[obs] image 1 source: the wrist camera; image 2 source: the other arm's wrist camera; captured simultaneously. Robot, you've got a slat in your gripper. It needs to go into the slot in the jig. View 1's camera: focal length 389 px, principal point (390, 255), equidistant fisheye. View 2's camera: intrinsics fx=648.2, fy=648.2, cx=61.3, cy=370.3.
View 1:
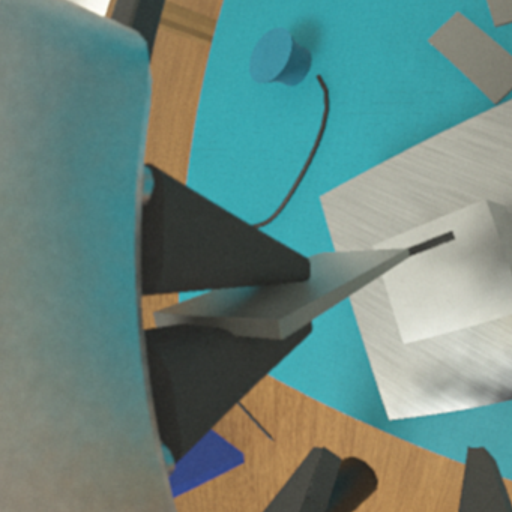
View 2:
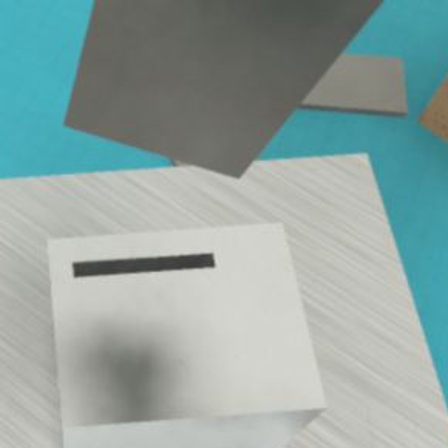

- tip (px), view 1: (363, 254)
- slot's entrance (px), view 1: (419, 248)
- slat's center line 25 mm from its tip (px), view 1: (331, 269)
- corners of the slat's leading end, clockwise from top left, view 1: (321, 252), (408, 247), (409, 257), (322, 261)
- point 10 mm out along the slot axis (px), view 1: (409, 248)
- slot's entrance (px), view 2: (144, 264)
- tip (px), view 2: (153, 146)
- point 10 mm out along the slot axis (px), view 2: (148, 241)
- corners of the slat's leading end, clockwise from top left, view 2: (66, 111), (241, 164), (238, 180), (62, 126)
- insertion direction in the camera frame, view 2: [0.01, 0.37, 0.93]
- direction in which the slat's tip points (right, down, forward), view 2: [-0.14, 0.22, 0.97]
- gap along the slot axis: 40.9 mm
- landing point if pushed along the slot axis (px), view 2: (133, 266)
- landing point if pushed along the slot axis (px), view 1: (414, 250)

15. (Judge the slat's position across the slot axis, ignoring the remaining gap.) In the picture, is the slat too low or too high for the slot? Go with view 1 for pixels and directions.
It's too low in the picture.

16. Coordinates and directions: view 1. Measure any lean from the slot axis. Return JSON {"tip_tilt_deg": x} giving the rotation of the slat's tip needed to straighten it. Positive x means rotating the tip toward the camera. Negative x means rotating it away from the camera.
{"tip_tilt_deg": 11}

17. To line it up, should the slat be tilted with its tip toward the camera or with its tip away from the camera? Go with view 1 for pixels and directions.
Tilt it 11° with its tip toward the camera.

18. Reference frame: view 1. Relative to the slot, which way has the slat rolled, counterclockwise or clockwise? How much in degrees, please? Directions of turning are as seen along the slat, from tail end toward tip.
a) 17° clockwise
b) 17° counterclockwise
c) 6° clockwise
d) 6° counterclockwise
a

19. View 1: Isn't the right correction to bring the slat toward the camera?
Yes

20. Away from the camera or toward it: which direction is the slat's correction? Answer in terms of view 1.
Toward the camera.

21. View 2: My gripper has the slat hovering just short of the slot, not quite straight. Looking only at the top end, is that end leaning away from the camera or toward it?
Toward the camera.

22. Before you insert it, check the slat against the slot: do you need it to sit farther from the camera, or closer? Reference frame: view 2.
Farther

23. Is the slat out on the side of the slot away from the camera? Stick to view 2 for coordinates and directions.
No
